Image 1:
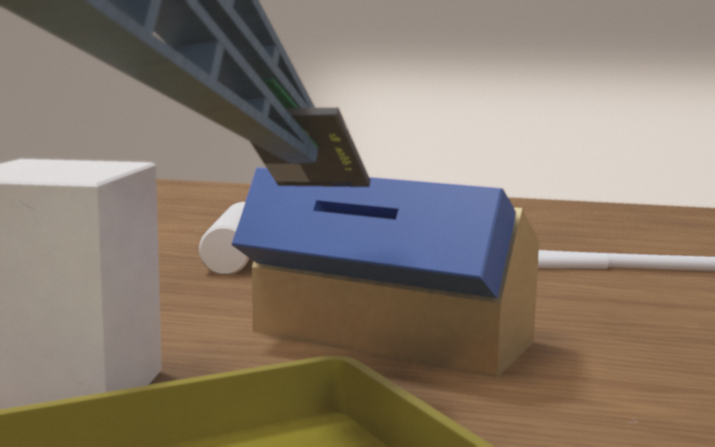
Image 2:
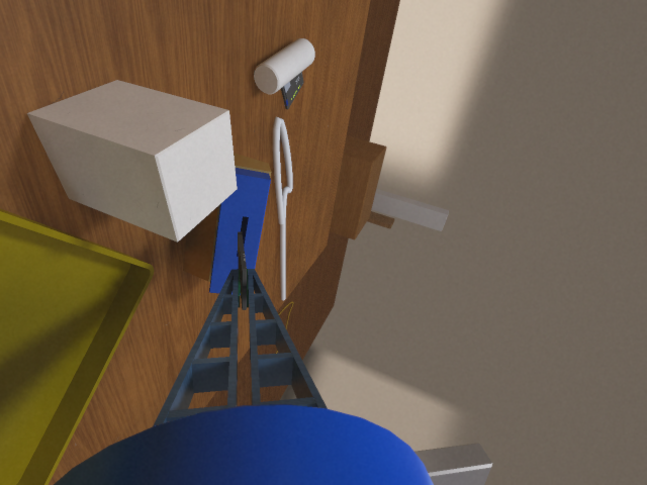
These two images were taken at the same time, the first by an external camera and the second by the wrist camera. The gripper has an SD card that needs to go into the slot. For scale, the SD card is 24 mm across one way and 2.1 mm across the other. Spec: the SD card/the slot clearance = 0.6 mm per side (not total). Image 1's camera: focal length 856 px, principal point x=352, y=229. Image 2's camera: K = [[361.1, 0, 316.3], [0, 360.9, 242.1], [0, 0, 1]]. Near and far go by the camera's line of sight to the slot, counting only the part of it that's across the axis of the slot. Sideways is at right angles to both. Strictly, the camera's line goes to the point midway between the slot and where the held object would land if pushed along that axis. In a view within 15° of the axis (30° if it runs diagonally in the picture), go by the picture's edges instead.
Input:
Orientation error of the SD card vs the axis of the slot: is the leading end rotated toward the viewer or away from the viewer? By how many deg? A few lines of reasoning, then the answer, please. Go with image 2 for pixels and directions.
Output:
If it were straight, the SD card would be seen about 25° from end-on
It's seen about 34° from end-on
Its rear end leans 34 - 25 = 9° away from the viewer, so its leading end points toward the viewer
Answer: toward, 9 deg
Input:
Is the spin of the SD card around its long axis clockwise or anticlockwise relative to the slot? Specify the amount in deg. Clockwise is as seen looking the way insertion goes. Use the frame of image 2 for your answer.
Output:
anticlockwise, 9 deg
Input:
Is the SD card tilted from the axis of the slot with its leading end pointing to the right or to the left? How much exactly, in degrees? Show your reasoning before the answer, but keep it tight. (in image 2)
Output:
Leading end at x=239, y=251
30 mm back along its center line: x=244, y=287
If it were straight, that would be at x=239, y=279
The difference has a component of 4.5 px to the right
At about 2.25 px/mm, that's 4.5 / 2.25 = 2.0 mm
Its rear end leans asin(2.0 / 30) = 4° that way, so its leading end points to the left
Answer: left, 4 deg
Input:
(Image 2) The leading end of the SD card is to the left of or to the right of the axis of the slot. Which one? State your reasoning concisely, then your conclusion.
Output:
Leading end at x=239, y=251, slot at x=242, y=237
Gap along the axis ≈ 19.3 mm
Pushed straight in, it lands at x=239, y=237
Its miss has a component of 2.4 px to the left
Scale that way ≈ 1.78 px/mm
Offset = 2.4 / 1.78 = 1.3 mm
Answer: left
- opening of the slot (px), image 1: x=354, y=209
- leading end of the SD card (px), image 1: x=324, y=183
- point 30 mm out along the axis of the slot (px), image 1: x=307, y=159
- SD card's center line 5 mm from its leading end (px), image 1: x=318, y=173
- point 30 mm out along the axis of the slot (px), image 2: x=242, y=260
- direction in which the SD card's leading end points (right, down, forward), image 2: [-0.24, -0.53, 0.81]
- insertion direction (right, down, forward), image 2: [-0.19, -0.41, 0.90]
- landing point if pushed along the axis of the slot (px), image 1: x=353, y=214
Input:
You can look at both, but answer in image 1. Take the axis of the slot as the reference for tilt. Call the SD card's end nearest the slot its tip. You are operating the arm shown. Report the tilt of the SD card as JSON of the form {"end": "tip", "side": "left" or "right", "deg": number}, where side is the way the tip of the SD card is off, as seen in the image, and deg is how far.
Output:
{"end": "tip", "side": "left", "deg": 9}
